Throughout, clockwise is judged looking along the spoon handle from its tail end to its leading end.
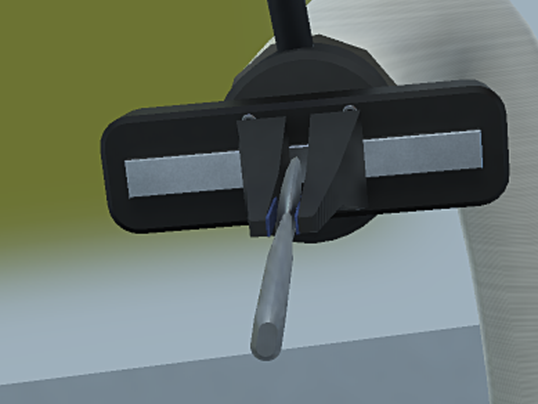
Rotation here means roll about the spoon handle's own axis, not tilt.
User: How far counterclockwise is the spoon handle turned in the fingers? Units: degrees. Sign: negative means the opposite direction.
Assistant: 14
